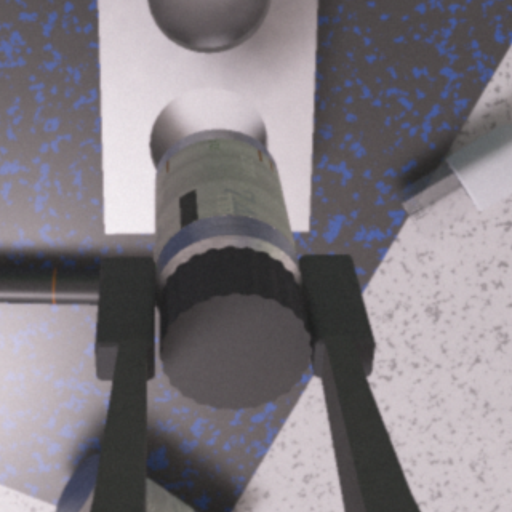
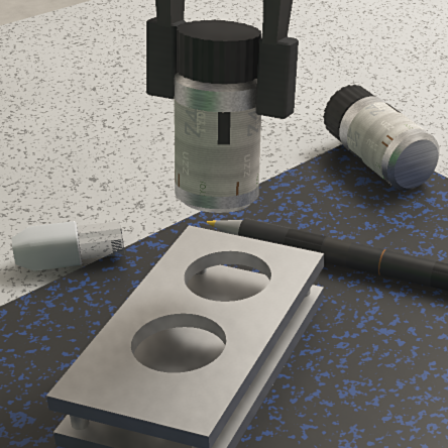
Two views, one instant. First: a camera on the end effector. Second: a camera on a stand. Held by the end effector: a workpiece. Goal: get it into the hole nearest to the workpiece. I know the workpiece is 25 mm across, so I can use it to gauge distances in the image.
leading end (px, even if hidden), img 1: (216, 177)
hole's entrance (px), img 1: (208, 144)
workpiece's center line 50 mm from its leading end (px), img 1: (235, 348)
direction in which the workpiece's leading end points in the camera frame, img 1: [-0.01, -0.46, 0.89]
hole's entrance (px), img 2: (227, 275)
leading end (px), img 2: (216, 199)
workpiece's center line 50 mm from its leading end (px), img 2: (219, 34)
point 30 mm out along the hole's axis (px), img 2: (223, 196)
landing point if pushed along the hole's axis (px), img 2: (222, 283)
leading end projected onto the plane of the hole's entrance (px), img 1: (208, 126)

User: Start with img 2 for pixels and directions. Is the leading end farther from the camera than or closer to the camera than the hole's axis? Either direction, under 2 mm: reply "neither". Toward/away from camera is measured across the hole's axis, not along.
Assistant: closer

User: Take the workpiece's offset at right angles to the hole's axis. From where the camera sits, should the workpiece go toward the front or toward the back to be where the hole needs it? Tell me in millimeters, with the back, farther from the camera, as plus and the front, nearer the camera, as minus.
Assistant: +4 mm

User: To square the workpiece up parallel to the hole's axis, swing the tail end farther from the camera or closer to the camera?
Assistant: closer

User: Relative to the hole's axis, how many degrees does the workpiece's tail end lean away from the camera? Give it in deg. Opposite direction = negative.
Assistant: +9

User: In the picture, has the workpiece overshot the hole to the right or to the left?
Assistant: It has overshot to the left.

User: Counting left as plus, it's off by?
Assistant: 2 mm

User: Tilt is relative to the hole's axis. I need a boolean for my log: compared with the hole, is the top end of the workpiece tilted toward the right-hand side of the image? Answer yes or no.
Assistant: yes

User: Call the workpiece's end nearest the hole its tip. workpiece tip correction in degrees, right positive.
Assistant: 4
